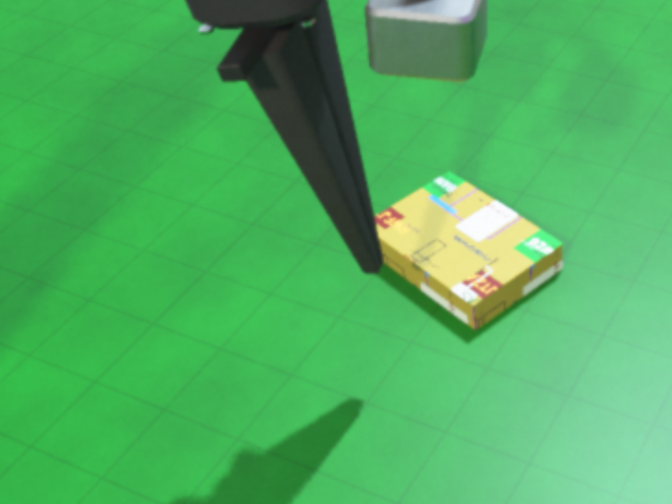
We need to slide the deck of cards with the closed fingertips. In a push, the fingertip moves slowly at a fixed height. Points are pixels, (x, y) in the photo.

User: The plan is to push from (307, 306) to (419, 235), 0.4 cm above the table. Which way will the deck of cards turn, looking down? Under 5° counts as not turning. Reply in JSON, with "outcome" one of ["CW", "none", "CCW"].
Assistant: {"outcome": "CW"}
